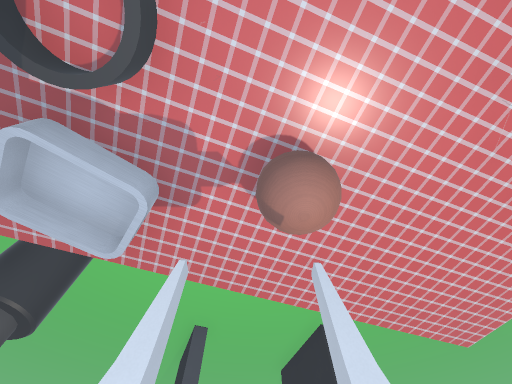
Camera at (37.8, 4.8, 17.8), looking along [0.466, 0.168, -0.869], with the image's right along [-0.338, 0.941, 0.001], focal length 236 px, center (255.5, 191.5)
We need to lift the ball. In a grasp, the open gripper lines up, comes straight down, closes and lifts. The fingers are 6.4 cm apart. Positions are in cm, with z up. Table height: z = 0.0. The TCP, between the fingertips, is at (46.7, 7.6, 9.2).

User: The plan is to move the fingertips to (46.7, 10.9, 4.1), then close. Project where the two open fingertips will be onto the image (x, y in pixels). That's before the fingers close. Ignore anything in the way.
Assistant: (250, 222) and (338, 225)

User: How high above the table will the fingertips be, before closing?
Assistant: 4.1 cm

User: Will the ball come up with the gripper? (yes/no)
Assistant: no
